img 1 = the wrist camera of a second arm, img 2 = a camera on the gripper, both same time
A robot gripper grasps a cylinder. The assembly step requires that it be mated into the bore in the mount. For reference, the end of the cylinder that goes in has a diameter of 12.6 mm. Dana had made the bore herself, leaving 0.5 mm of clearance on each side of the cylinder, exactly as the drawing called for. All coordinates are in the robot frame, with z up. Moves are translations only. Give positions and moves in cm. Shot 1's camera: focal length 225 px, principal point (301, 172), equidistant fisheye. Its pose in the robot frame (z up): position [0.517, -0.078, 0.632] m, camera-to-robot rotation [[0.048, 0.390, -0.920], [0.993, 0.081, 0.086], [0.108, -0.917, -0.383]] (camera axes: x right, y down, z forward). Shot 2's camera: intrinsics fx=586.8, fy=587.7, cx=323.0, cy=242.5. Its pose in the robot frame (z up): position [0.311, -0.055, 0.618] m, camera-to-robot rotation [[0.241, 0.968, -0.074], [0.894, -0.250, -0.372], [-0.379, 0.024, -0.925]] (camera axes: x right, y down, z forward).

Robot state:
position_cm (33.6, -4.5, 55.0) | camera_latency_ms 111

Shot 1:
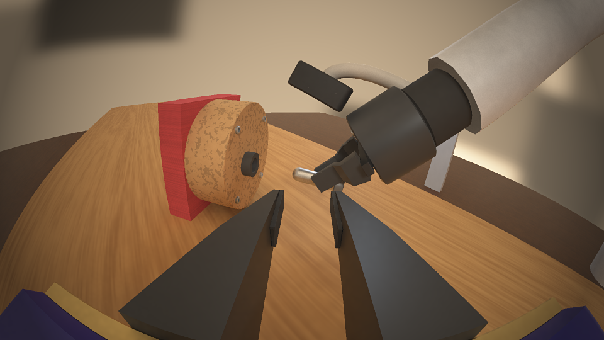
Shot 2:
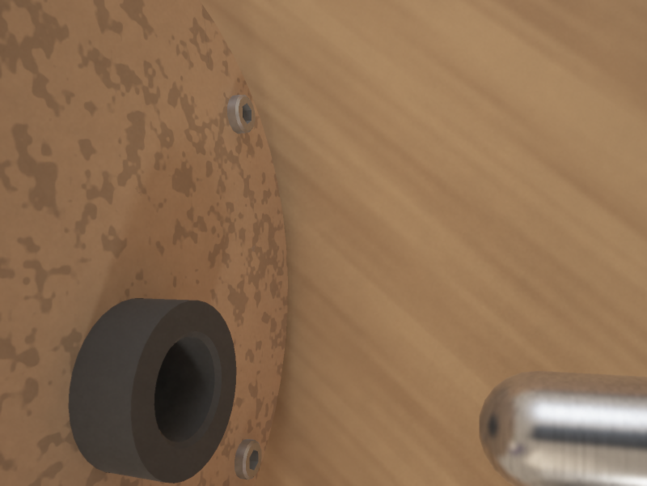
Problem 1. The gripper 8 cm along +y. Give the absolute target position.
(33.6, 3.5, 55.0)
